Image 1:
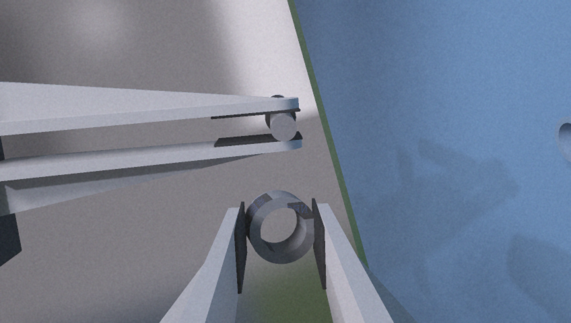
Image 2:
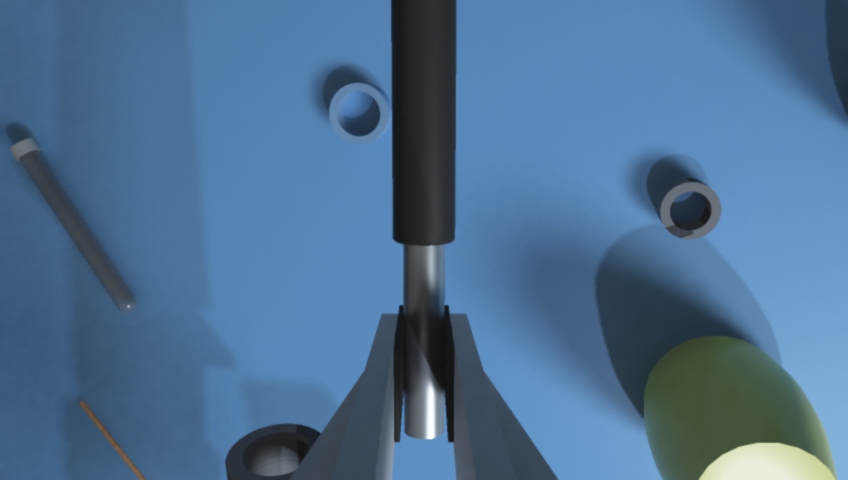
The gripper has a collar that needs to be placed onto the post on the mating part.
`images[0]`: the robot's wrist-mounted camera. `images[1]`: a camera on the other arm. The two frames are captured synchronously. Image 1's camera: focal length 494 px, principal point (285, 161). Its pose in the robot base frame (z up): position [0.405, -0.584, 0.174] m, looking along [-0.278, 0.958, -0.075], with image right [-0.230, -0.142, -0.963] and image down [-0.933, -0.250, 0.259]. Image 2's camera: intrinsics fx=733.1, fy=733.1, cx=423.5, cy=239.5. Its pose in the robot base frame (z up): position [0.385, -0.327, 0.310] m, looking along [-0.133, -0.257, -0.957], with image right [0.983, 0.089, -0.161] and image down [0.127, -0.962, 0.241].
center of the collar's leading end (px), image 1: (275, 221)
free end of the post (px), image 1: (283, 128)
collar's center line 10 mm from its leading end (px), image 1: (281, 228)
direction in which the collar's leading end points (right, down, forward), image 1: [-0.23, -0.13, 0.96]
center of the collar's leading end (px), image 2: (277, 452)
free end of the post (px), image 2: (424, 430)
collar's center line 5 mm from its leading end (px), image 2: (279, 471)
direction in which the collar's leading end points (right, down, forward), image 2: [-0.02, -0.93, -0.35]
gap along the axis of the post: 2.8 mm
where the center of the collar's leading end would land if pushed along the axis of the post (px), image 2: (277, 441)
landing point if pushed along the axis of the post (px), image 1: (275, 219)
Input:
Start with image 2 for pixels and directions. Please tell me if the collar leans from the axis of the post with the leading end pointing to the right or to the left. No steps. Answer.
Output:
left
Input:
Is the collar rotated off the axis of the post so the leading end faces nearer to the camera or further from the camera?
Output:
nearer
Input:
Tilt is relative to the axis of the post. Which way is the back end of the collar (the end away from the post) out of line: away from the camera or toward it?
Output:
Away from the camera
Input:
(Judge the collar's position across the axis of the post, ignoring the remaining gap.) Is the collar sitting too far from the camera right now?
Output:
No
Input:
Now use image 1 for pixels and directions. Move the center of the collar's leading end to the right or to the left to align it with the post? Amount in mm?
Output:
right, 3.1 mm
